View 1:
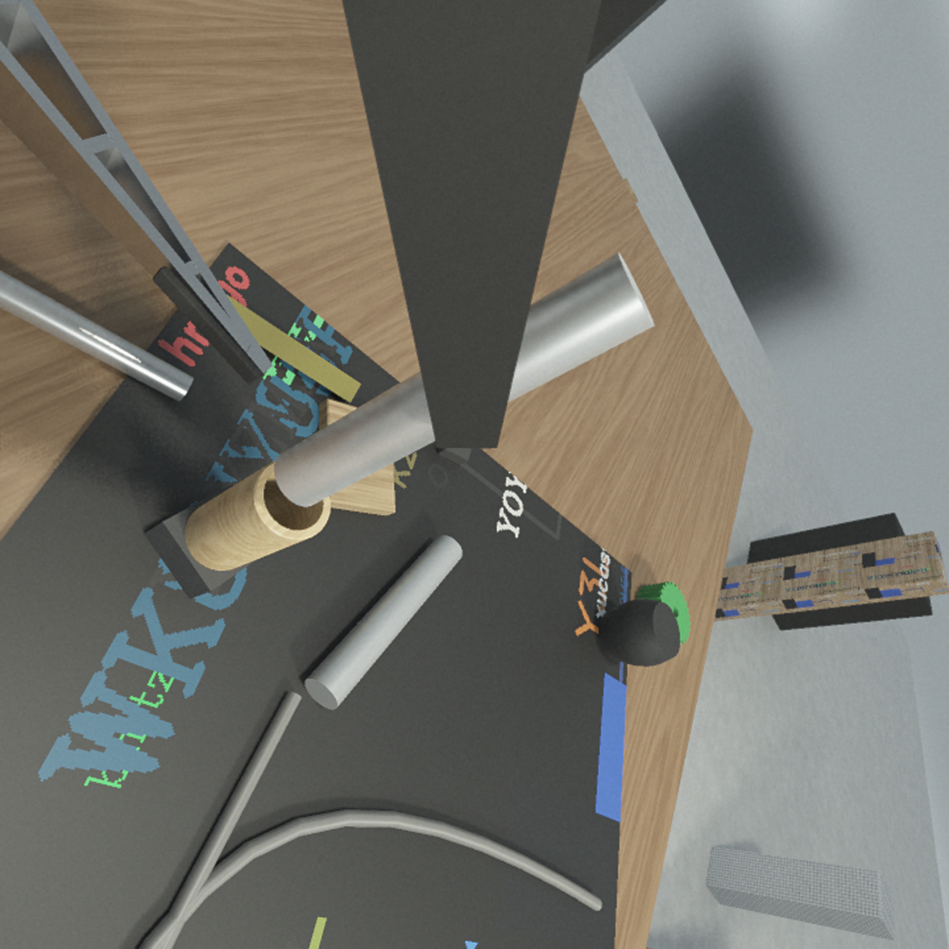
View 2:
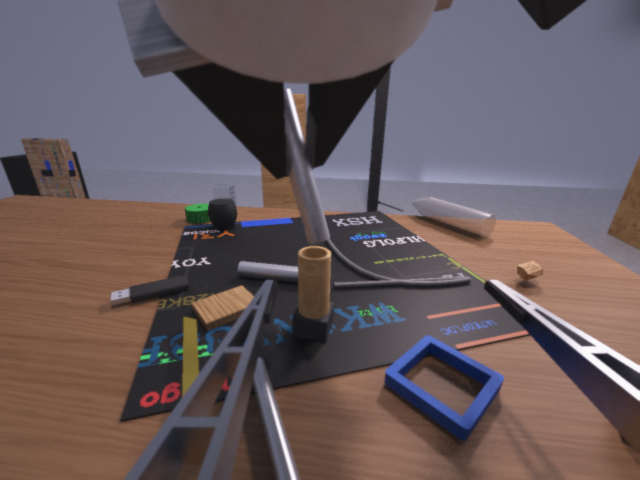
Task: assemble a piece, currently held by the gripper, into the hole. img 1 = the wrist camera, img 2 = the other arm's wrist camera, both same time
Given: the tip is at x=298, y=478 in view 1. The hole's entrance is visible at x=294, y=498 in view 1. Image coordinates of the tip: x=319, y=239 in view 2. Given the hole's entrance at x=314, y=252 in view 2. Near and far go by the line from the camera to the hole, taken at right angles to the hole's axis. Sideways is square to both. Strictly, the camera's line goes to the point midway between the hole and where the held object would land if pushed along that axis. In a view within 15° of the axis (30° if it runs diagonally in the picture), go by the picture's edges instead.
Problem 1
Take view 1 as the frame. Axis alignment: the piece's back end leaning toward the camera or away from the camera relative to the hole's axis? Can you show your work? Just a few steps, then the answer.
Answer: Tip at x=298, y=478
50 mm back along its center line: x=496, y=368
If it were straight, that would be at x=461, y=388
The difference has a component of 49.5 px away from the camera
At about 3.55 px/mm, that's 49.5 / 3.55 = 13.9 mm
Its back end leans asin(13.9 / 50) = 16° that way, so its tip points toward the camera
Final answer: Away
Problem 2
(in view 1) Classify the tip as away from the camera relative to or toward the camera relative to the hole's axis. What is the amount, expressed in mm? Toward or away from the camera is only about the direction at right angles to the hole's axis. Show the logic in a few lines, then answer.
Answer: View 1: tip at x=298, y=478, hole at x=294, y=498
View 2: tip at x=319, y=239, hole at x=314, y=252
Let g be the gap along the axis, d the offset away from view 1's camera, and s the offset downward in view 1
s ≈ -3.4 mm
In view 1 it looks 2.5 mm out along the axis: 0.54 g + 0.84 d + 0.02 s = 2.5
In view 2 it looks 7.6 mm out along the axis: 0.91 g + 0.13 d + 0.4 s = 7.6
Solving: g = 10.4 mm, d = -3.6 mm
Final answer: Toward, 3.6 mm
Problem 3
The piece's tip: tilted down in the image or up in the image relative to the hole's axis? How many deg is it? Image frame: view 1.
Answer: Down, 1 degree
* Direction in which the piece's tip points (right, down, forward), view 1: [-0.82, 0.39, 0.42]
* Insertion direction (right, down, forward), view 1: [-0.70, 0.28, 0.65]
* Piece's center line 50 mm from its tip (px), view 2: x=293, y=148
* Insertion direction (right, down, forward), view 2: [-0.01, 0.91, 0.40]
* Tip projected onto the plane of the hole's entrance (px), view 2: x=318, y=255
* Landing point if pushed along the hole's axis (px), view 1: x=274, y=491
